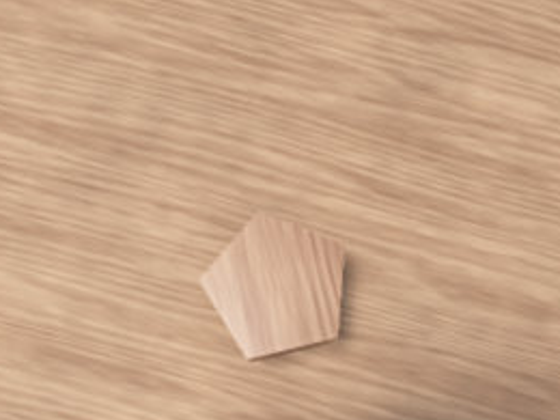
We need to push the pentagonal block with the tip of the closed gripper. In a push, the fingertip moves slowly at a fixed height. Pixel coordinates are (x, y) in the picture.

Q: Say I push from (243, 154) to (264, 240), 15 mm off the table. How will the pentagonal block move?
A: It slides along with almost no turn.
